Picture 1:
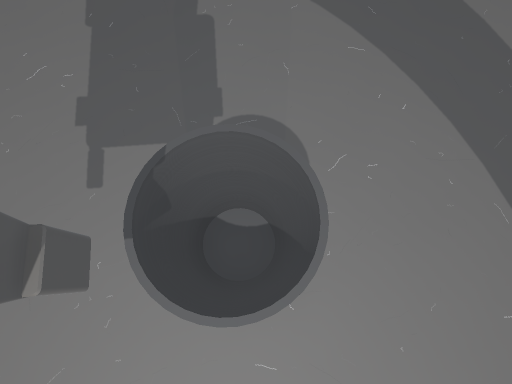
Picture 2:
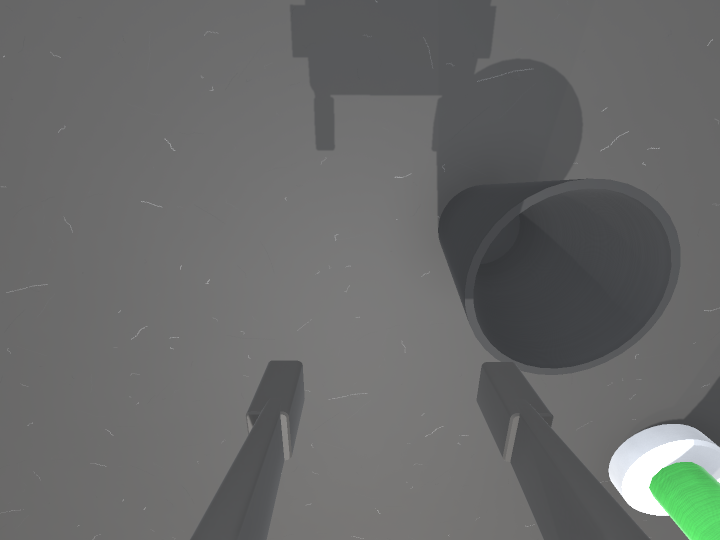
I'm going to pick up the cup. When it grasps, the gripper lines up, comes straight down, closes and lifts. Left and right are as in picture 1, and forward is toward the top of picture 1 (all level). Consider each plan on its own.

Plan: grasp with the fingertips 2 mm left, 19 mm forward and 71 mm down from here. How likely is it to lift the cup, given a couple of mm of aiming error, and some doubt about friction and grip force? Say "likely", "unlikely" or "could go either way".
unlikely

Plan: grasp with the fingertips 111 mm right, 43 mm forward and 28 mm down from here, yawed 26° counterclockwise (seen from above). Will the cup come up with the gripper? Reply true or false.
false

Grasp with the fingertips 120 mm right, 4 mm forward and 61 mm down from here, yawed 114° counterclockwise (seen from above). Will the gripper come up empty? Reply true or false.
true

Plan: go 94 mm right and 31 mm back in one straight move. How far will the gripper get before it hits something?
All the way

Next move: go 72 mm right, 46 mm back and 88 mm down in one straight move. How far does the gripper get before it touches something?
About 54 mm

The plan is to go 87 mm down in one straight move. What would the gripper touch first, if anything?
The cup
